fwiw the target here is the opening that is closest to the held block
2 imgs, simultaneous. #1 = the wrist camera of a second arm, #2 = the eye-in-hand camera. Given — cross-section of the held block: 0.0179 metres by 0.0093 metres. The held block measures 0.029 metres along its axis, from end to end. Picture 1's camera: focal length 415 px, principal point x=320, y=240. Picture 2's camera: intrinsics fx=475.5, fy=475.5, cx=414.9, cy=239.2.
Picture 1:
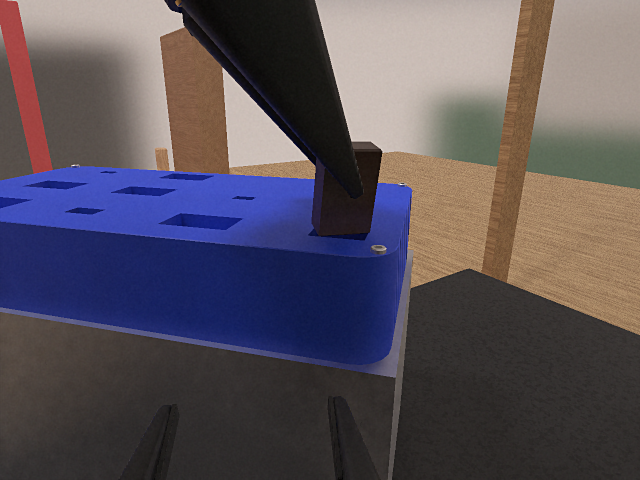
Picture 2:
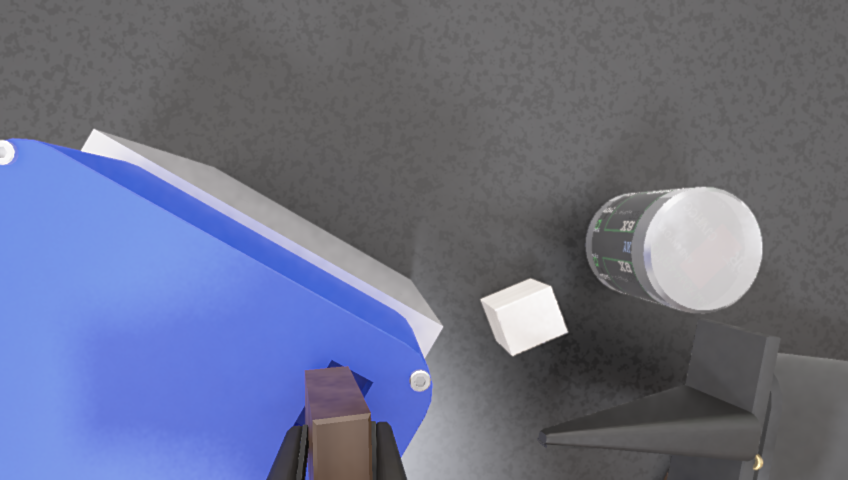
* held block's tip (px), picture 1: x=340, y=229
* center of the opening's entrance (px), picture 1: x=339, y=233
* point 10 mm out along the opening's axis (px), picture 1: x=339, y=204
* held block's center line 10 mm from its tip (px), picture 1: x=343, y=202
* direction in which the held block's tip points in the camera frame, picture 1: [-0.08, 0.88, 0.47]
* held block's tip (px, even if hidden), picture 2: x=327, y=408
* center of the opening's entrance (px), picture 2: x=330, y=408
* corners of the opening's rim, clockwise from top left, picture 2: x=331, y=359, x=373, y=382, x=329, y=457, x=287, y=435
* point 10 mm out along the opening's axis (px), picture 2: x=327, y=428
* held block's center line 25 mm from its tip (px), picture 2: x=340, y=462
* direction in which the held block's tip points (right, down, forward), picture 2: [-0.27, -0.02, 0.96]
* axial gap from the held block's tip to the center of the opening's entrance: 1 mm
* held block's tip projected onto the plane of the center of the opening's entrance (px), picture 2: x=327, y=406
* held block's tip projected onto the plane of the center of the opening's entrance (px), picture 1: x=340, y=232

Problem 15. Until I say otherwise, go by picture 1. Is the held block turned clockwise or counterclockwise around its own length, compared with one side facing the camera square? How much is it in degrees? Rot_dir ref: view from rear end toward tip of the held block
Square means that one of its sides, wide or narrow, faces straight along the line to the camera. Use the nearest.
counterclockwise, 21°

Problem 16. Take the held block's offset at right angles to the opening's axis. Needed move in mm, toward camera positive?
1 mm

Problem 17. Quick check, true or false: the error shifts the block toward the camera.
False

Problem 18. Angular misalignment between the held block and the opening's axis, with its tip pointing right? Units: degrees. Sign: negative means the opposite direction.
-5

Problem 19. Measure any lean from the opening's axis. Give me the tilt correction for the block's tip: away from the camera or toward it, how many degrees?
Toward the camera, 9°

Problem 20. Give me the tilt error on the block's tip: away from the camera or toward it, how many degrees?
Away from the camera, 9°

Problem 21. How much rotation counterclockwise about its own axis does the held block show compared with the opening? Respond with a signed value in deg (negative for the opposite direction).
31

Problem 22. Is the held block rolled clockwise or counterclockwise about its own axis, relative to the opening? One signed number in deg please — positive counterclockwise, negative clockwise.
31

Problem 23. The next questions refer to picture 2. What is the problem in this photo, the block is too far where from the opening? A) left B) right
A

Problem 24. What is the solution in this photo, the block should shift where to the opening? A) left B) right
B
